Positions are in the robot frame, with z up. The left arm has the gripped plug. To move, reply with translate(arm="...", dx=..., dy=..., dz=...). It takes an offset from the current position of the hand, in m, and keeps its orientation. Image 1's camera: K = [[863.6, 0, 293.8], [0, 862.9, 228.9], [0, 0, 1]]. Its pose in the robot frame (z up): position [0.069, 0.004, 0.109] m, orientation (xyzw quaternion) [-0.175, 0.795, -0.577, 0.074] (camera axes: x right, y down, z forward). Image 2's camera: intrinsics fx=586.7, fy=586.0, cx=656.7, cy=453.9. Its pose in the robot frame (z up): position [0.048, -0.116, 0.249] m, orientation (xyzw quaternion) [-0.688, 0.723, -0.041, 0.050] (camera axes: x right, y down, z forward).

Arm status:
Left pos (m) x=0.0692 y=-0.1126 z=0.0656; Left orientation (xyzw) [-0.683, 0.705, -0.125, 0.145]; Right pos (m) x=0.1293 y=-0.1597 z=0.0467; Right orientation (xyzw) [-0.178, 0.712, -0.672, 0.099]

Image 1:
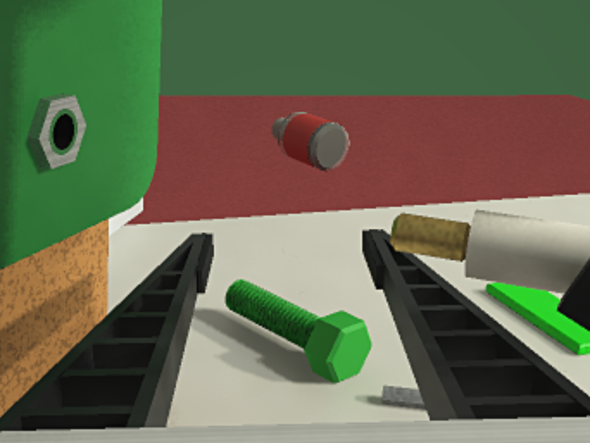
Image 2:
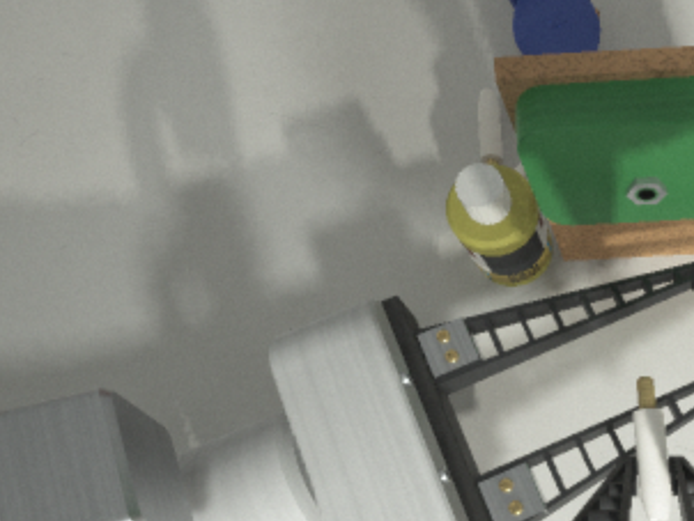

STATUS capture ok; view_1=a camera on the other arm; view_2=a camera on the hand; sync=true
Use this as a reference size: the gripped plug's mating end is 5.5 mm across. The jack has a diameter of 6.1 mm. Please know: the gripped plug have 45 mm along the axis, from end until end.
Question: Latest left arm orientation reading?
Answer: [-0.683, 0.705, -0.125, 0.145]
